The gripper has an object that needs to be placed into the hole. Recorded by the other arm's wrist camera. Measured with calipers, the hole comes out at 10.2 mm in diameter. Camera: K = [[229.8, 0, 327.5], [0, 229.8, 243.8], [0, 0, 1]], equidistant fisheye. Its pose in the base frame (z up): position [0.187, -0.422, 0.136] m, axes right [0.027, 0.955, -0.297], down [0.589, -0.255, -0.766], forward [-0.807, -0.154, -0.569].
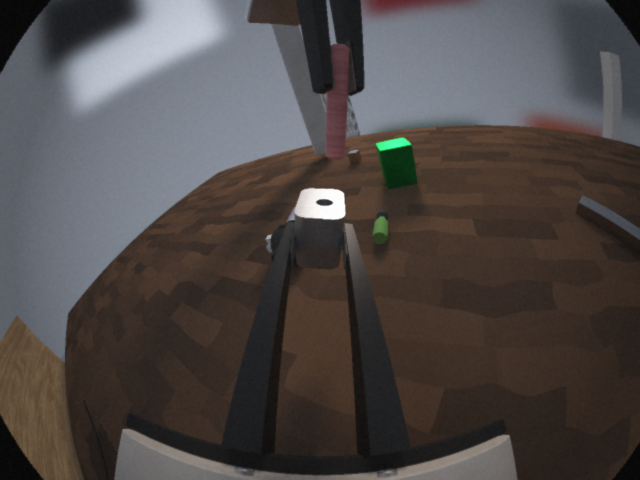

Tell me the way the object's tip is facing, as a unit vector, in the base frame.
[0.03, -0.32, -0.95]

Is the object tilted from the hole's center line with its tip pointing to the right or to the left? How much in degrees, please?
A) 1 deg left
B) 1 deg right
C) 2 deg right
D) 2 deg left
C

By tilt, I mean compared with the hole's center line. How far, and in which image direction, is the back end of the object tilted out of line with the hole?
2° to the left

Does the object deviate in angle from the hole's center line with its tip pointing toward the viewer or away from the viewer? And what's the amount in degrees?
1 deg toward

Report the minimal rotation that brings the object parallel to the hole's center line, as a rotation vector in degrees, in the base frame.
[-2, 1, -1]

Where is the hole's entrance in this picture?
(324, 202)

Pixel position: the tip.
(335, 158)

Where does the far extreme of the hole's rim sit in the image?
(325, 198)

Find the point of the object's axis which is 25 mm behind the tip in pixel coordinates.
(336, 109)

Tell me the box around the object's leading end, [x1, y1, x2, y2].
[328, 157, 341, 160]

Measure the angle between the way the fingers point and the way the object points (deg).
15

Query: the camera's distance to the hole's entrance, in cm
12.9 cm

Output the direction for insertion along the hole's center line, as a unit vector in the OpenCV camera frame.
[-0.05, 0.81, 0.59]

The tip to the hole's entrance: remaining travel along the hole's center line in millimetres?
26.0 mm

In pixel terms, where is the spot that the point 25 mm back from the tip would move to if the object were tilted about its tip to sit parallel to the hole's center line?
(338, 109)

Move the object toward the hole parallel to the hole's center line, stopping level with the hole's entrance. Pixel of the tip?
(332, 204)
